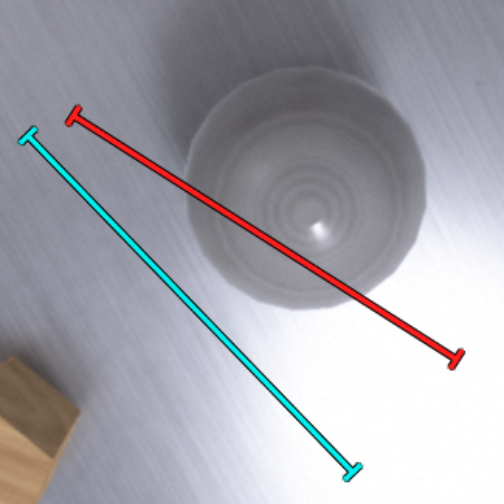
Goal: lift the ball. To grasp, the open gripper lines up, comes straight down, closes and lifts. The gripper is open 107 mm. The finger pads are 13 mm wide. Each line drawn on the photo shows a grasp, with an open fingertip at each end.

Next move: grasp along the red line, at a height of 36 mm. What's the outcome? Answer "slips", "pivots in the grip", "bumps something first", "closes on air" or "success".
success
